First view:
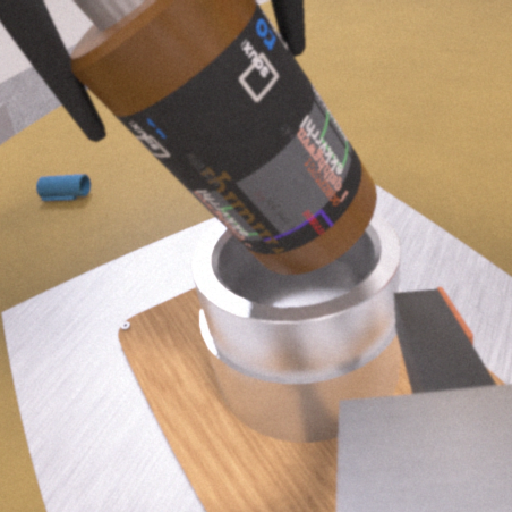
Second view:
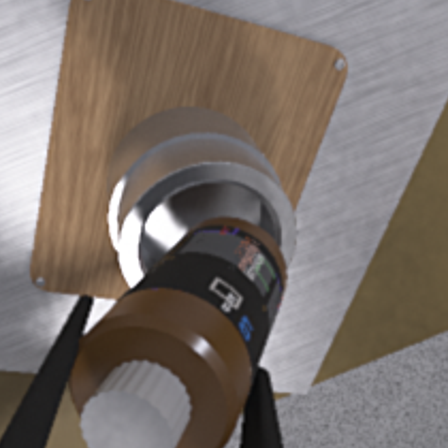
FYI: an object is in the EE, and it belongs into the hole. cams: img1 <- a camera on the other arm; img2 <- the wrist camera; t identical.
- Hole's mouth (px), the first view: (295, 247)
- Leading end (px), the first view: (316, 219)
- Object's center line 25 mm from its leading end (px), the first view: (271, 163)
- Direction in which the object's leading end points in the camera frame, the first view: [0.44, 0.48, 0.75]
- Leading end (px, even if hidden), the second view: (230, 271)
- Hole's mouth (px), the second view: (210, 247)
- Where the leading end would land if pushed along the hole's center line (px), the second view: (224, 257)
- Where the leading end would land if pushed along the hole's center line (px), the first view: (318, 245)
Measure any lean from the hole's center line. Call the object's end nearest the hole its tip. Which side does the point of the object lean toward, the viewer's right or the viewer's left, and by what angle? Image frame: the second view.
The viewer's right, 20°
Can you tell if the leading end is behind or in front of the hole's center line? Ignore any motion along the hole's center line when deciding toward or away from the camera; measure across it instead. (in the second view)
Behind
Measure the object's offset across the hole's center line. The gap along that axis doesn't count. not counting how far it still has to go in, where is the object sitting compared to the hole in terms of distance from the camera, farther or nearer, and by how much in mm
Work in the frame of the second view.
farther, 6.2 mm
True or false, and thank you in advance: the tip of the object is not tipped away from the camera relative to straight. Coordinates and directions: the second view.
False
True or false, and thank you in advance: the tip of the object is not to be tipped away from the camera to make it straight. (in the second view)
True
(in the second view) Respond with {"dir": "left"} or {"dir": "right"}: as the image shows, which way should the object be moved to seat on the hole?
{"dir": "left"}
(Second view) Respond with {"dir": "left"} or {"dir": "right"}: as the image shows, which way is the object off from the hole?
{"dir": "right"}
